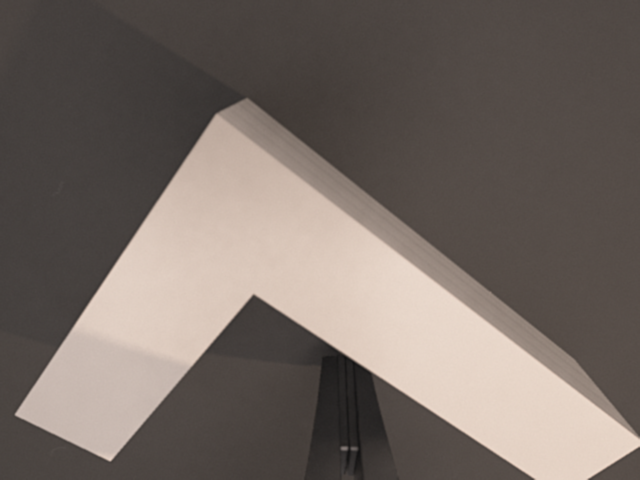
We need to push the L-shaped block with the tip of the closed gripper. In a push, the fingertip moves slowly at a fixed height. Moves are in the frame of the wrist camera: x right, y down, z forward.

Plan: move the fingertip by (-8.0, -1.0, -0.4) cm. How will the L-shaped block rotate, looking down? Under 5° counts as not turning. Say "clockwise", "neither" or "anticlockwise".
clockwise

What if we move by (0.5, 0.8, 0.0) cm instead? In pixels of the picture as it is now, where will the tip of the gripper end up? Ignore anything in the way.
(359, 392)
